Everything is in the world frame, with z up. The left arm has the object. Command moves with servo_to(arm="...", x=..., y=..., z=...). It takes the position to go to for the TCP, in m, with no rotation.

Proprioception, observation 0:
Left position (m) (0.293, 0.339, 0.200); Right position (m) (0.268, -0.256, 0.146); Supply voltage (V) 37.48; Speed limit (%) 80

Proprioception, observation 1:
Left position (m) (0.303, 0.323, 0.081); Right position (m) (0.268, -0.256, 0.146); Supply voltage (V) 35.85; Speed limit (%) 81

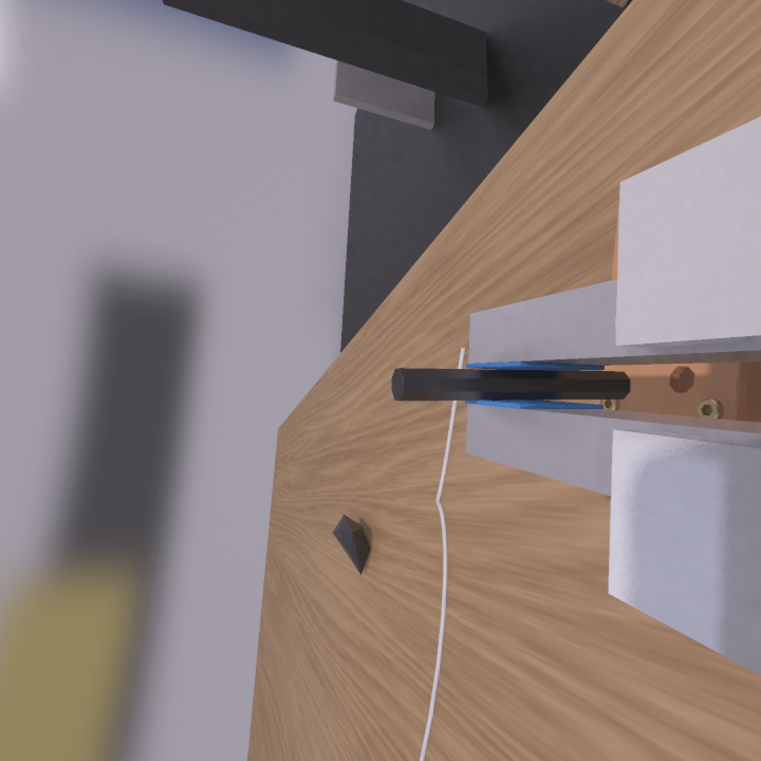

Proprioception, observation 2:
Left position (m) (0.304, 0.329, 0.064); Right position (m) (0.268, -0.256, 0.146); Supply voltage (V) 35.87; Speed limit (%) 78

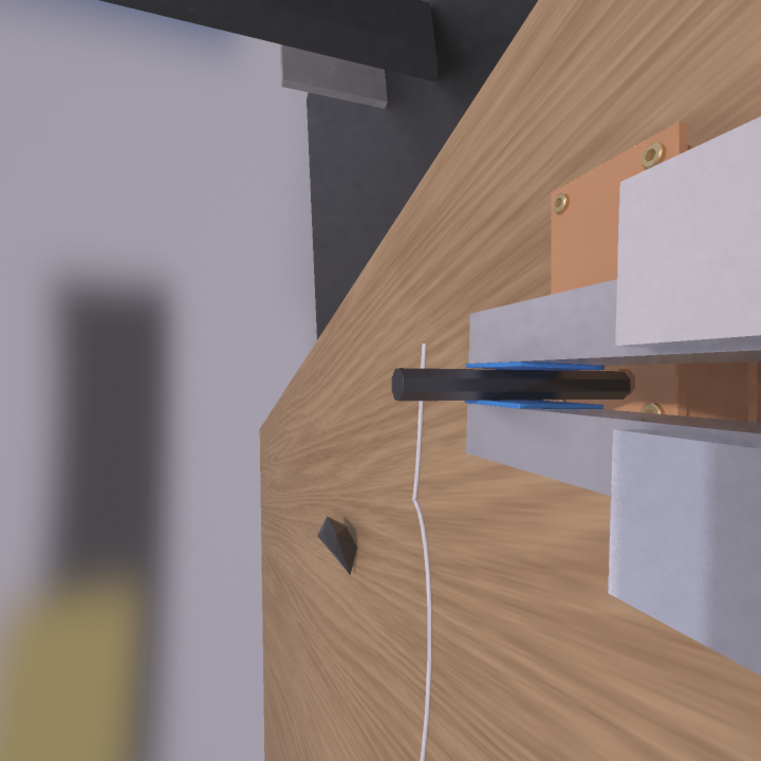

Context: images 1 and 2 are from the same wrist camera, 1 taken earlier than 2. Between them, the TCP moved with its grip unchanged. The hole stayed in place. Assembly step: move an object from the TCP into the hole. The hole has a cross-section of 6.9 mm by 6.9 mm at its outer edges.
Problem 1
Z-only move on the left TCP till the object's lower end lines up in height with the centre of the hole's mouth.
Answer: servo_to(arm="left", x=0.304, y=0.329, z=0.058)
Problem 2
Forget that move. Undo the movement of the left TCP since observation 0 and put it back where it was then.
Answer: servo_to(arm="left", x=0.293, y=0.339, z=0.200)
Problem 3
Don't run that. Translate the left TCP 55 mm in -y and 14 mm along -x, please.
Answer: servo_to(arm="left", x=0.290, y=0.274, z=0.064)
